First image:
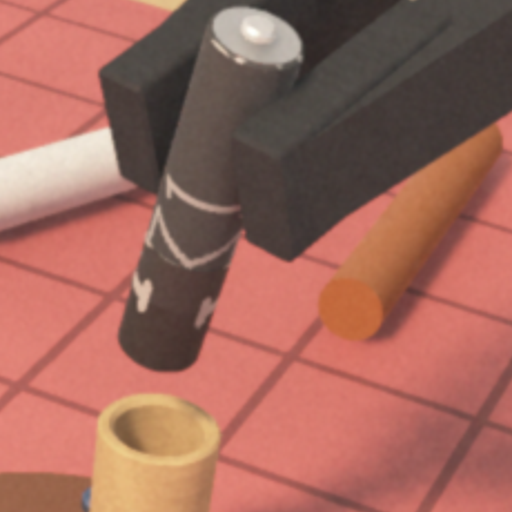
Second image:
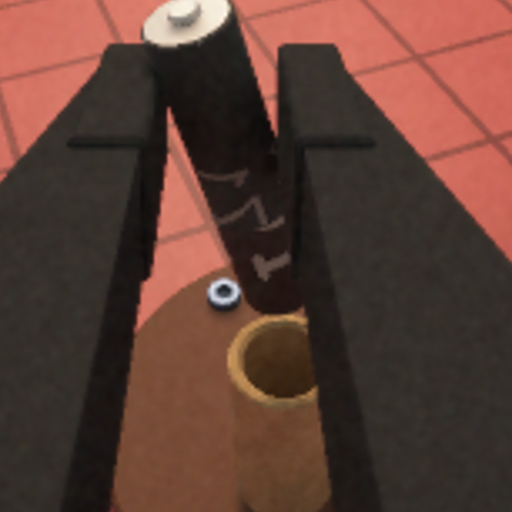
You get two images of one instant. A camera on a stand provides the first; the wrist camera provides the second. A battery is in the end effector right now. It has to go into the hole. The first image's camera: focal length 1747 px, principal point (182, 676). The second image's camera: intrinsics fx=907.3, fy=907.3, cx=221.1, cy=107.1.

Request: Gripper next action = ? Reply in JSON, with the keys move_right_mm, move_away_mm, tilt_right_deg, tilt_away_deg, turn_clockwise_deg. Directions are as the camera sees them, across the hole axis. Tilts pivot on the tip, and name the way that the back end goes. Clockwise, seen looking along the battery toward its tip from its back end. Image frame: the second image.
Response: {"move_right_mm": 0.2, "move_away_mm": -2.3, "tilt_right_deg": 13, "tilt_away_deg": -1, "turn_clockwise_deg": 0}

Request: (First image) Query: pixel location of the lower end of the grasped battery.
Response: (157, 345)

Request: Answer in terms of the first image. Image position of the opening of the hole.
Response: (159, 426)

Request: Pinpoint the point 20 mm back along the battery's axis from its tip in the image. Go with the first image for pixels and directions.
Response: (198, 217)

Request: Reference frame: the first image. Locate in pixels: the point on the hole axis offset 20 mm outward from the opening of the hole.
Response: (176, 289)

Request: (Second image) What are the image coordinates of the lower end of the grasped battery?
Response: (282, 286)

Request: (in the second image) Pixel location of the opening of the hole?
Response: (283, 358)

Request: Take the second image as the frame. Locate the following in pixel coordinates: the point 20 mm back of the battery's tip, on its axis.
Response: (243, 180)

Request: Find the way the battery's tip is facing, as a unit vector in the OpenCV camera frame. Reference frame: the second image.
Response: [0.27, 0.76, 0.59]

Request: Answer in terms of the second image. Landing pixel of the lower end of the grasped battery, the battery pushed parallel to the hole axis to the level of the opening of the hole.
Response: (282, 344)

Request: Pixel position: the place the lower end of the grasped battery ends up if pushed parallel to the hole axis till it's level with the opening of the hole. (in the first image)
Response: (147, 433)

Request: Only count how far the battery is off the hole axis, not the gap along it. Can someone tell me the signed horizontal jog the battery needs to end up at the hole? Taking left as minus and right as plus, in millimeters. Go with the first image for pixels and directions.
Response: +1.5 mm
